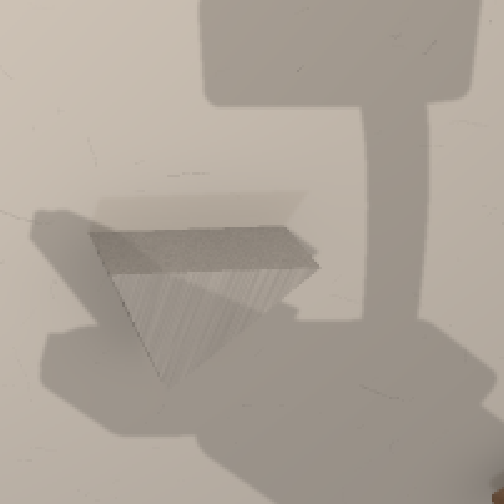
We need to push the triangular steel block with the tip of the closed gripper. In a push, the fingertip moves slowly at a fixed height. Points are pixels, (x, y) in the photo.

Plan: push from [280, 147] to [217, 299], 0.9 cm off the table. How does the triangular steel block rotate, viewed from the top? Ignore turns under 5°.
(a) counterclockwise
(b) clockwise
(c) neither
b
